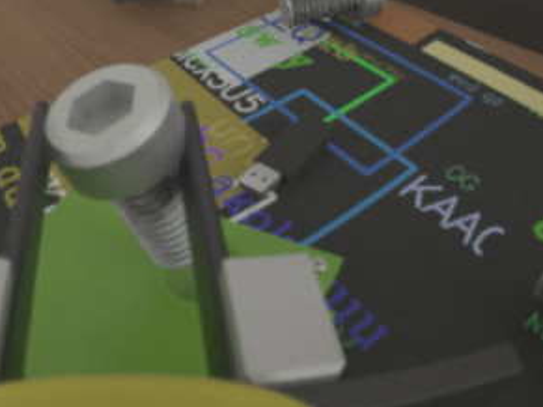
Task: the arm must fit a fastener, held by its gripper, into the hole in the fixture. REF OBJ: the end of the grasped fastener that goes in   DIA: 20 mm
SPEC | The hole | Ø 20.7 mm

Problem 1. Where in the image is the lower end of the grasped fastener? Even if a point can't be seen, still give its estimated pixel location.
(181, 240)
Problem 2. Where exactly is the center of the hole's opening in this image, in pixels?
(200, 270)
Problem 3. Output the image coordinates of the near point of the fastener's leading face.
(185, 266)
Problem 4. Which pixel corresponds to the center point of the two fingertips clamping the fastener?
(114, 132)
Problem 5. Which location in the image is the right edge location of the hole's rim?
(236, 263)
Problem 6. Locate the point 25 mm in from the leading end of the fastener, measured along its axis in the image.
(149, 188)
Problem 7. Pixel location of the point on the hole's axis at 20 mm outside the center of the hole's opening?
(193, 225)
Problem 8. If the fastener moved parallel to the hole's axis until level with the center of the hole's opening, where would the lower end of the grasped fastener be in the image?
(184, 259)
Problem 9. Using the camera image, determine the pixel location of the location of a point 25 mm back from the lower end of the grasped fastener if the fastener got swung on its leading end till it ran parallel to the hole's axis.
(169, 177)
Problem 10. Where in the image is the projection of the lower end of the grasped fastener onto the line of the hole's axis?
(197, 251)
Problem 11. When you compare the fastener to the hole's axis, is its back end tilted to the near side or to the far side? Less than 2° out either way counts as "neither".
Near side
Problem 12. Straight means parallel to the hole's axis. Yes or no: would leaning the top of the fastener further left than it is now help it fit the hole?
no
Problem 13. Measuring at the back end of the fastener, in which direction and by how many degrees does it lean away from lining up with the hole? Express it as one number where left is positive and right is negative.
+12.4°
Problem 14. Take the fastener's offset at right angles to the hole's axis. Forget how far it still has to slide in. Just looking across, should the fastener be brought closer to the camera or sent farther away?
closer
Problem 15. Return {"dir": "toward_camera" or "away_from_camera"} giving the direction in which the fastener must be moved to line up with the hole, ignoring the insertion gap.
{"dir": "toward_camera"}
